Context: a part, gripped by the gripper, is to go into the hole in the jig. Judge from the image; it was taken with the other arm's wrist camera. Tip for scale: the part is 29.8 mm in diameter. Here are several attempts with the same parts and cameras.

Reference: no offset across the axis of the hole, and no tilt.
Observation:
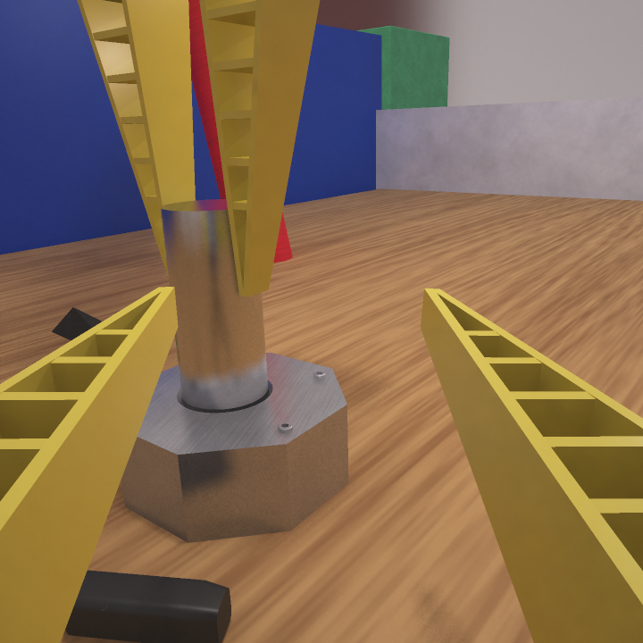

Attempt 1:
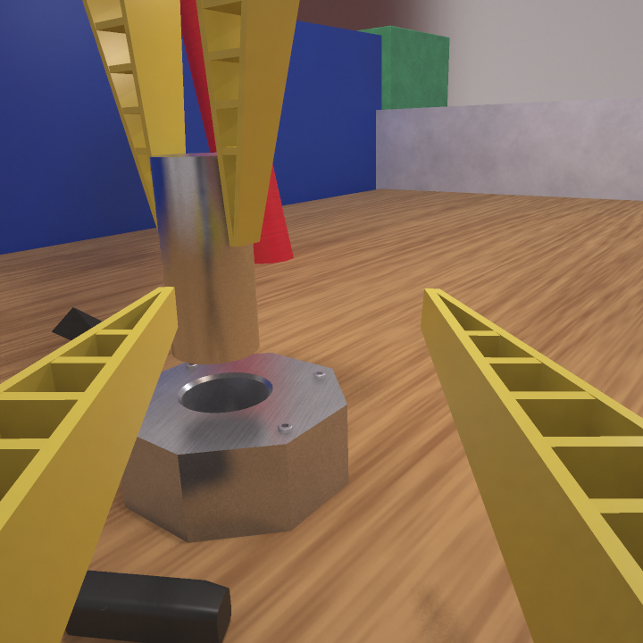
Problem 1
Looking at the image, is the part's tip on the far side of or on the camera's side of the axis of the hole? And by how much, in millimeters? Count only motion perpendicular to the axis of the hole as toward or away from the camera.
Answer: far side, 1.9 mm
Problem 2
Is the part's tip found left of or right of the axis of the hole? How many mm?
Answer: left, 1.7 mm
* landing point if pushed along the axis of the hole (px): (220, 389)

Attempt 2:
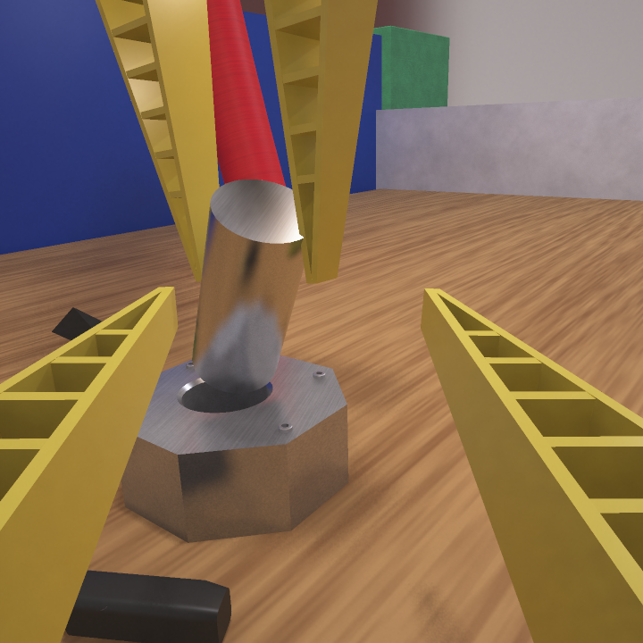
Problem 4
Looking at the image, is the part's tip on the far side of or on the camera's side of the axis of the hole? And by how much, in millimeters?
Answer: far side, 3.9 mm
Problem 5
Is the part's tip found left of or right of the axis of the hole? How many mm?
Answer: right, 4.3 mm
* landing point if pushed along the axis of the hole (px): (237, 385)
